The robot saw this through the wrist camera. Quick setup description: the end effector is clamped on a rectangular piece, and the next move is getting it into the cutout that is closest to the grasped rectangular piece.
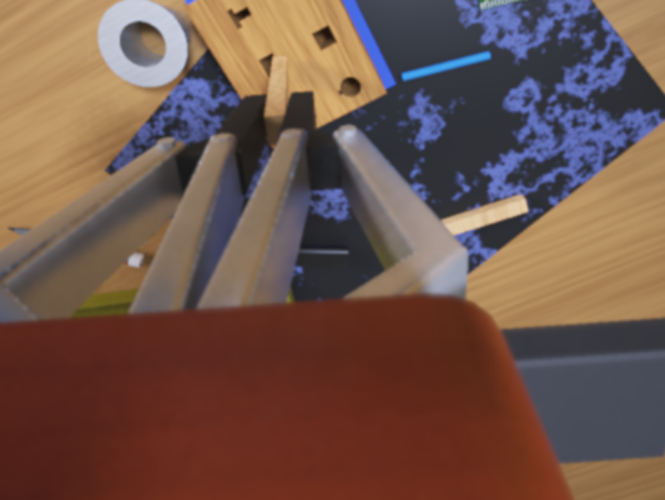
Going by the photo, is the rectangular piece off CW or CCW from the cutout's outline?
It's off 23.8° CW.
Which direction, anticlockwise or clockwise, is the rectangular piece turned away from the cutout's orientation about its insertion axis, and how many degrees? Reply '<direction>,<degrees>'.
clockwise,23.8
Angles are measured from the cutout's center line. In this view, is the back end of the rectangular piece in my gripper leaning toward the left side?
No
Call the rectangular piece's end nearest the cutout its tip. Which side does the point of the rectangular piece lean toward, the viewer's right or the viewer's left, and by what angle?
The viewer's left, 4.9°
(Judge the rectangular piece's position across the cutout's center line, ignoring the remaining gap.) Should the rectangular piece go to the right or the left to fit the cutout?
It should go to the left.
